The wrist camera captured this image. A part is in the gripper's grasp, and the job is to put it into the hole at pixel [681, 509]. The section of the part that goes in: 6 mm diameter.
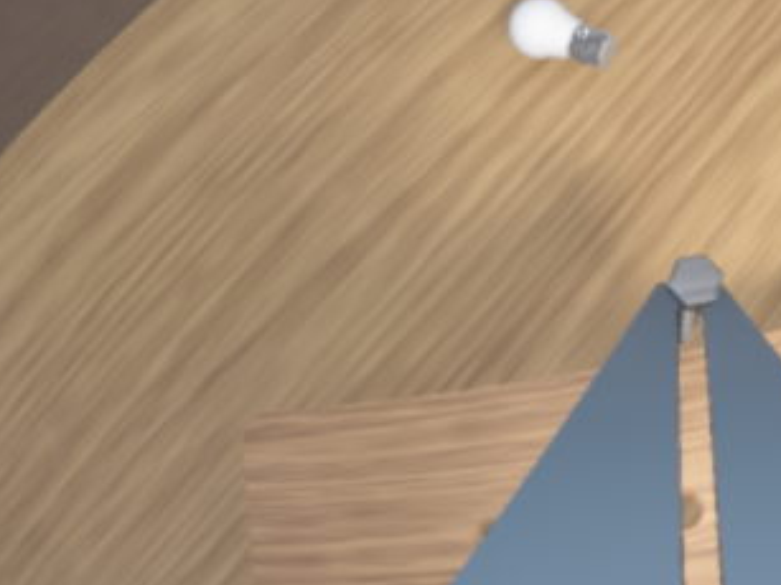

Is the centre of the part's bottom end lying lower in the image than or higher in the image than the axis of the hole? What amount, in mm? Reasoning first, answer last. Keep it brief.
Tip at [678, 332], hole at [681, 509]
Gap along the axis ≈ 3.1 mm
Pushed straight in, it lands at [678, 336]
Its miss has a component of 173.9 px up in the image
Scale that way ≈ 4.27 px/mm
Offset = 173.9 / 4.27 = 40.7 mm
Final answer: Higher, 40.7 mm
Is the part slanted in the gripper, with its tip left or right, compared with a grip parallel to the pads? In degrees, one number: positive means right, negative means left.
-6
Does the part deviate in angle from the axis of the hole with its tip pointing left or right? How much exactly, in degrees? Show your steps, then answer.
Tip at [678, 332]
30 mm back along its center line: [691, 293]
If it were straight, that would be at [674, 293]
The difference has a component of 16.9 px right
At about 5.15 px/mm, that's 16.9 / 5.15 = 3.3 mm
Its top leans asin(3.3 / 30) = 6° that way, so its tip points left
Final answer: Left, 6 degrees
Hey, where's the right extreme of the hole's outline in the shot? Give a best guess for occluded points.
[697, 509]
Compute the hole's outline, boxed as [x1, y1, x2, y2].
[665, 494, 697, 524]
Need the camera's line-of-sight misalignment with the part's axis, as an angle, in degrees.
16 degrees
